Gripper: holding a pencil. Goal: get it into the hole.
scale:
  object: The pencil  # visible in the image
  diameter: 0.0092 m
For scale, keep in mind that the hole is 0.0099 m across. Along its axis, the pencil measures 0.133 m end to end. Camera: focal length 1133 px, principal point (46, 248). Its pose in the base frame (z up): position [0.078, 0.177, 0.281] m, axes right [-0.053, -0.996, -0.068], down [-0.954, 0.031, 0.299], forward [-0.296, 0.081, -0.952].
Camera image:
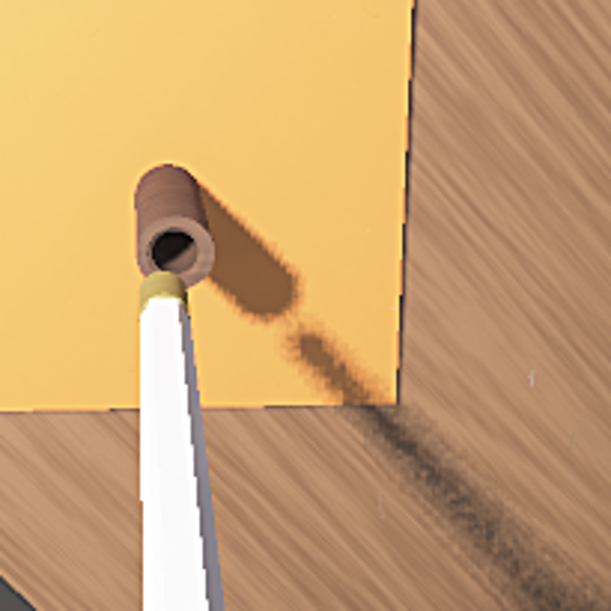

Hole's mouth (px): (175, 254)
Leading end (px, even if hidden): (162, 291)
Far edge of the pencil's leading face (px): (164, 308)
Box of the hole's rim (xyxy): [151, 231, 198, 276]
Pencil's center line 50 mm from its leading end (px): (171, 419)
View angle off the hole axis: 18 degrees
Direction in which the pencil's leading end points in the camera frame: [0.07, -0.35, 0.93]
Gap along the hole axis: 22.9 mm
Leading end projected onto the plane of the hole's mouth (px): (159, 255)
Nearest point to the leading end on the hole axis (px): (179, 290)
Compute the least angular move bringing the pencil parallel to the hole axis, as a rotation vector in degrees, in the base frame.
[0, 3, 0]
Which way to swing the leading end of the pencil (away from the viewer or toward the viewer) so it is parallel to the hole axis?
Away
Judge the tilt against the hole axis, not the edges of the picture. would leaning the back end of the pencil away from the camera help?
no
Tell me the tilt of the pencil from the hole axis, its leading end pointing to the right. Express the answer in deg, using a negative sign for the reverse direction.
1
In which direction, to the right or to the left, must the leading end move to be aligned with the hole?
Right
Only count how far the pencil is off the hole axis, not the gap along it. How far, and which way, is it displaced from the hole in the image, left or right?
3.3 mm left
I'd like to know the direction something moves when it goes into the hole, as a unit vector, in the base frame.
[0.00, 0.00, -1.00]
